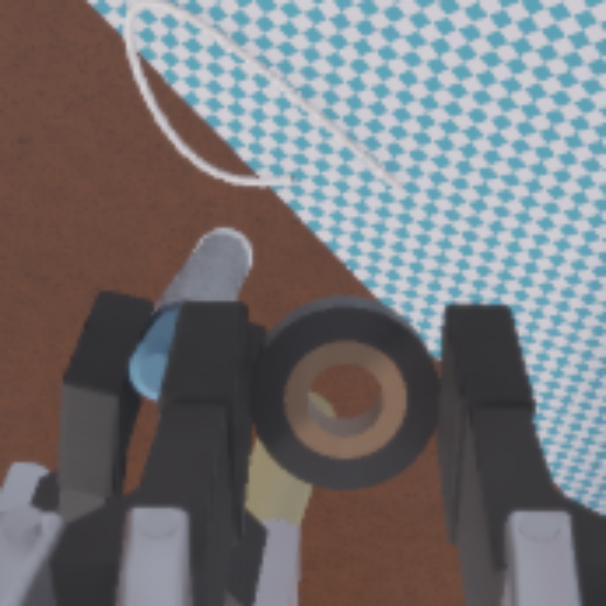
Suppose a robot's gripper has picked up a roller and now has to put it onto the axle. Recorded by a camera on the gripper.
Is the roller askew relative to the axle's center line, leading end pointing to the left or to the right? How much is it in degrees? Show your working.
Leading end at (343,384)
10 mm back along its center line: (345,402)
If it were straight, that would be at (344,402)
The difference has a component of 1.5 px to the right
At about 6.78 px/mm, that's 1.5 / 6.78 = 0.2 mm
Its back end leans asin(0.2 / 10) = 1° that way, so its leading end points to the left
Answer: 1° left
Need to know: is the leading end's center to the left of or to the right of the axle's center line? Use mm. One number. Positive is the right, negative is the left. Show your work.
Leading end at (343,384), axle at (158,373)
Gap along the axis ≈ 1.5 mm
Pushed straight on, it lands at (343,381)
Its miss has a component of 181.2 px to the right
Scale that way ≈ 6.39 px/mm
Offset = 181.2 / 6.39 = 28.4 mm
Answer: +28.4
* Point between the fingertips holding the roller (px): (345,374)
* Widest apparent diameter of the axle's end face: 39 px
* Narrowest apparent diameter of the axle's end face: 37 px
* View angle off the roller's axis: 16°
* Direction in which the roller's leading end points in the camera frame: [-0.03, -0.23, 0.97]
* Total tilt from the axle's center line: 1°
